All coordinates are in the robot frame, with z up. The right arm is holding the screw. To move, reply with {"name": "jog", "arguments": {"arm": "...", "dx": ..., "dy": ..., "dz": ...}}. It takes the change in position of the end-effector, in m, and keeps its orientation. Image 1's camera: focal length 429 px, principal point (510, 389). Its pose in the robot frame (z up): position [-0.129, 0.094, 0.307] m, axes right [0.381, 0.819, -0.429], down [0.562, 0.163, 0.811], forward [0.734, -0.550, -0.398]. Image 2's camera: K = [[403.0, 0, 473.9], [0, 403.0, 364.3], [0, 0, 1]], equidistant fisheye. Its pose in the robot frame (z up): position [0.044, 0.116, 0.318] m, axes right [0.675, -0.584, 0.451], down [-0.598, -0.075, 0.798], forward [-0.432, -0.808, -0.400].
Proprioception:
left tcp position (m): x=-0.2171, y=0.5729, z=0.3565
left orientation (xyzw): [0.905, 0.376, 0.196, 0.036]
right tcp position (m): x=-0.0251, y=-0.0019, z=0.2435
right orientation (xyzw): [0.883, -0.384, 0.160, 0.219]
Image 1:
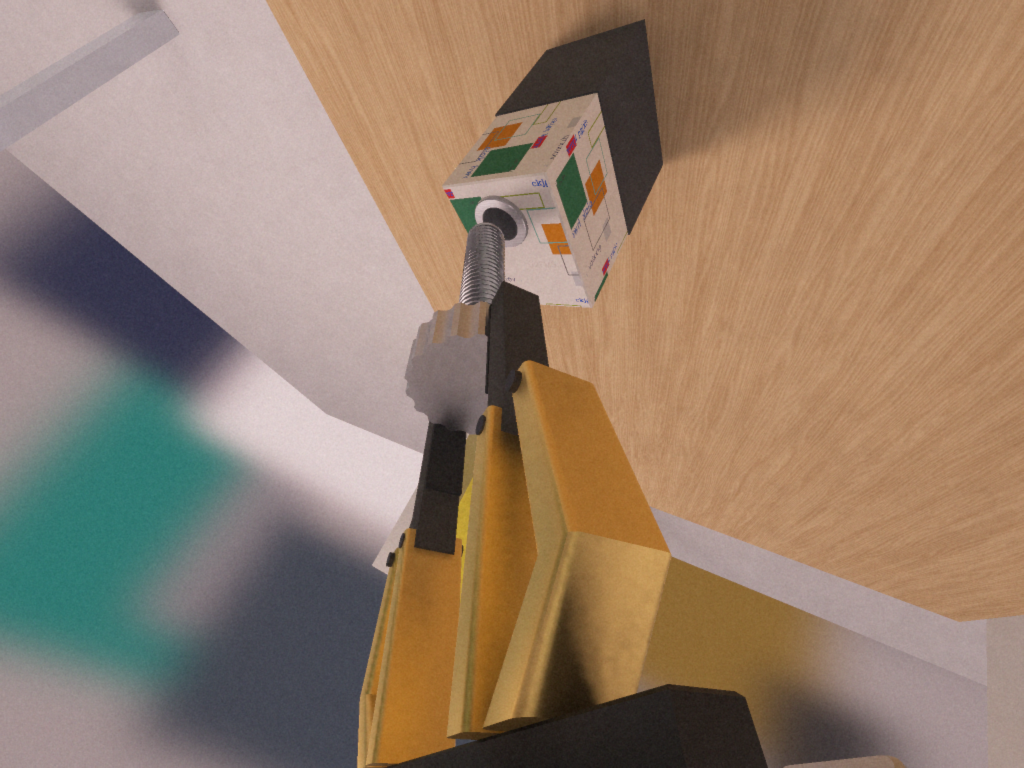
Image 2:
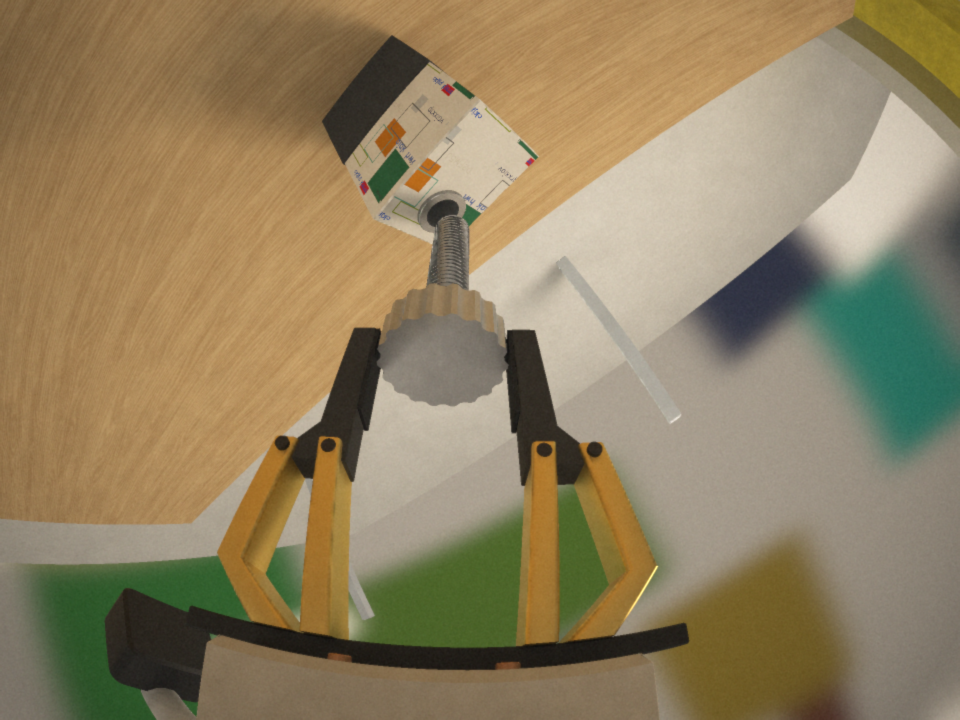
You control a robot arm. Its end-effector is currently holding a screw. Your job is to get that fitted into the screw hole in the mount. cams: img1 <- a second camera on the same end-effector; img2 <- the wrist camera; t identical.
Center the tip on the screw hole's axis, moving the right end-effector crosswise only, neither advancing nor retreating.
{"name": "jog", "arguments": {"arm": "right", "dx": 0.0012, "dy": 0.0008, "dz": 0.0000}}

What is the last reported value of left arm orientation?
[0.905, 0.376, 0.196, 0.036]
